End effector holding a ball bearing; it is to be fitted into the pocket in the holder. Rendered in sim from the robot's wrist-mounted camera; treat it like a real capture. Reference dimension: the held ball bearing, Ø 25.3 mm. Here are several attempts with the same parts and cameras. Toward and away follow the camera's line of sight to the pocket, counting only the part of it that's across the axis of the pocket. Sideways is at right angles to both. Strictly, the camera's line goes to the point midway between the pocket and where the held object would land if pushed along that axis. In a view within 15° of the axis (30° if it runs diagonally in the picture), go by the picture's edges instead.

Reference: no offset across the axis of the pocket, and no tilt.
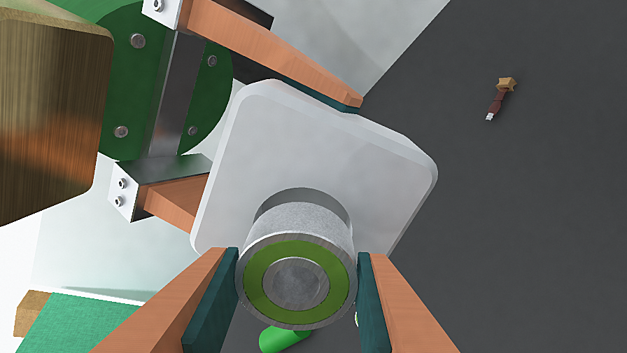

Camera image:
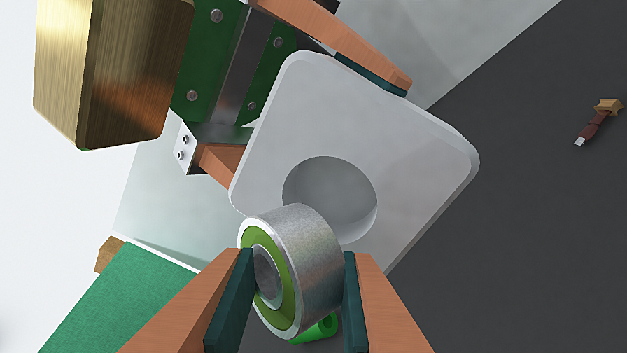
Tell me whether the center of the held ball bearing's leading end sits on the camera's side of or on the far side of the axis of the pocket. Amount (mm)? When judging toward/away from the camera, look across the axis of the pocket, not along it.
7 mm to the far side
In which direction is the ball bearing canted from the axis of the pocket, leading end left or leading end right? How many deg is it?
32.1° right

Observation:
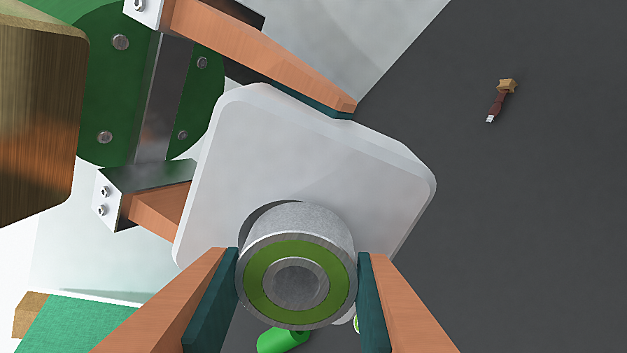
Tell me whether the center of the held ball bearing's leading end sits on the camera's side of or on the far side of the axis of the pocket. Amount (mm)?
1 mm to the camera's side
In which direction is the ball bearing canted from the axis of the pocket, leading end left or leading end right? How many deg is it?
0.0°

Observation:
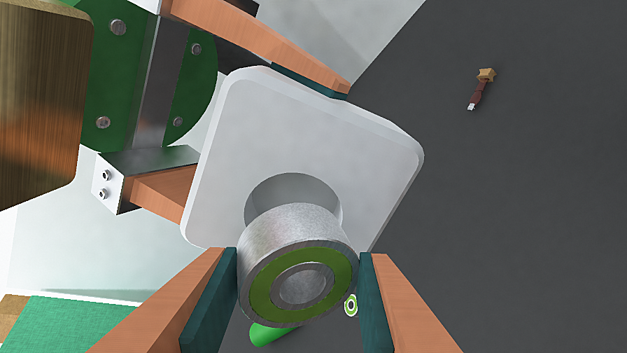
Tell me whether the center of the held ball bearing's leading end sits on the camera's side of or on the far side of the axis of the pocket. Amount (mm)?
2 mm to the far side
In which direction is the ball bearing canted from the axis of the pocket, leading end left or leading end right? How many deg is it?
15.2° left

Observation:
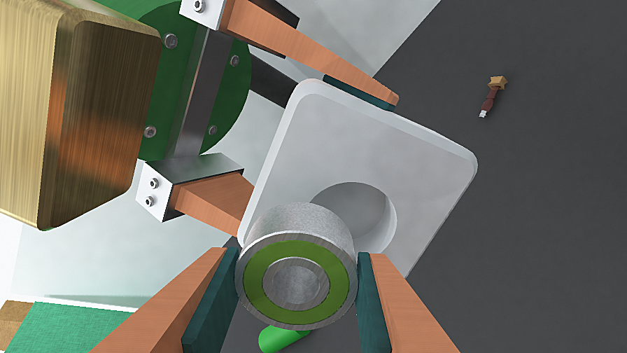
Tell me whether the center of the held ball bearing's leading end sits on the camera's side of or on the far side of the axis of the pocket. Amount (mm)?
2 mm to the camera's side
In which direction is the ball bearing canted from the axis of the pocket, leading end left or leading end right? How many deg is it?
2.9° right

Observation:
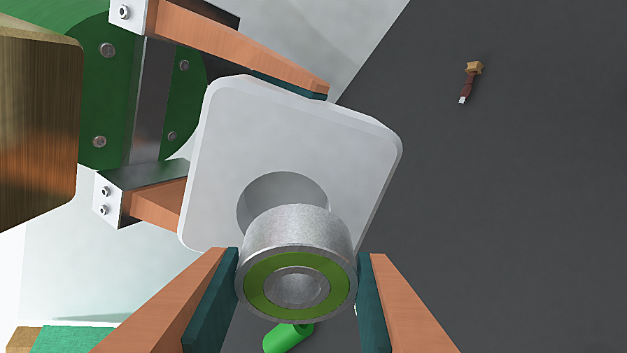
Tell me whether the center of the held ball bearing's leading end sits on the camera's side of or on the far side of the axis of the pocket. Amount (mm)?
1 mm to the far side
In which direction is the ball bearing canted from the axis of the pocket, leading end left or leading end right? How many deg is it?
0.3° right

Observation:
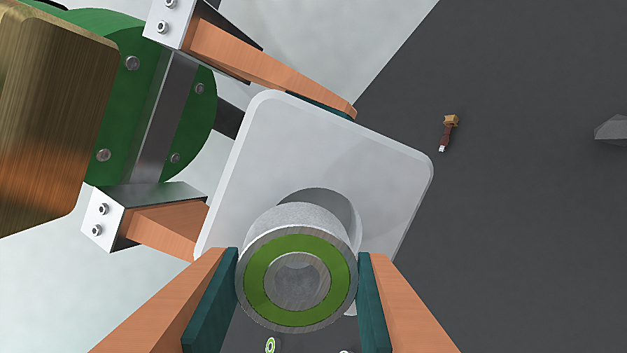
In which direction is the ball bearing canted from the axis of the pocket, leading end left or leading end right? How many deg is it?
4.1° right

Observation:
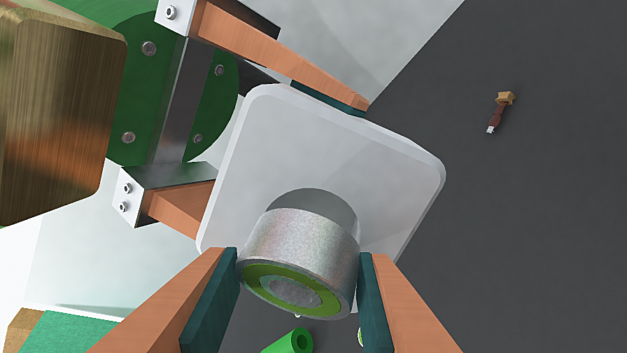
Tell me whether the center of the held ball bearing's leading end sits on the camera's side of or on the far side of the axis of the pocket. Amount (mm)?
2 mm to the camera's side
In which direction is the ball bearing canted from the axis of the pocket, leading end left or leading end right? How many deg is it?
13.1° right
